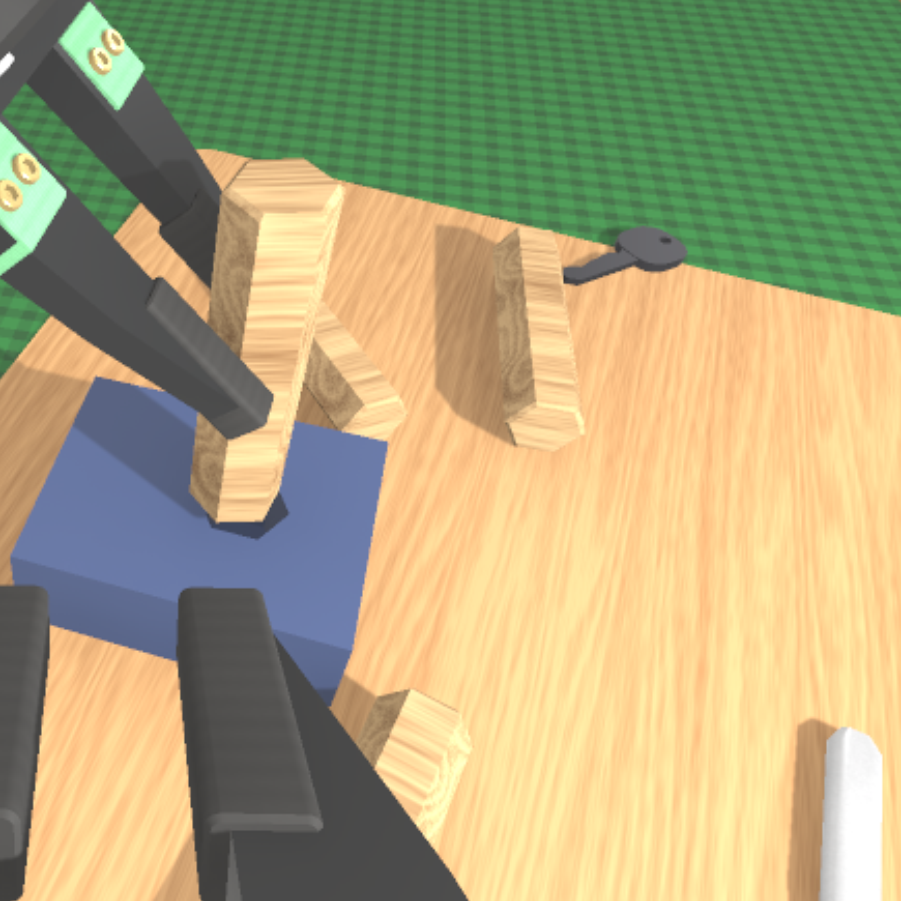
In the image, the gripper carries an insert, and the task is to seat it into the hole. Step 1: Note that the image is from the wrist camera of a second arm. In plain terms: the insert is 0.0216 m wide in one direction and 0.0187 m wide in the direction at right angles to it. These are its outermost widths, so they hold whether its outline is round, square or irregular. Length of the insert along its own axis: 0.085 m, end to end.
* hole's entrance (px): (243, 502)
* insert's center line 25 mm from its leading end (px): (245, 422)
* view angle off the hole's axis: 39.0 deg
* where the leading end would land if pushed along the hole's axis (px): (232, 500)
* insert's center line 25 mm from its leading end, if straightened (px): (245, 422)

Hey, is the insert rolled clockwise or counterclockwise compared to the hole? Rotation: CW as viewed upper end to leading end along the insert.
counterclockwise

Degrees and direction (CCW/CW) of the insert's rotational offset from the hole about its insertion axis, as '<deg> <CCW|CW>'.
20.1 CCW
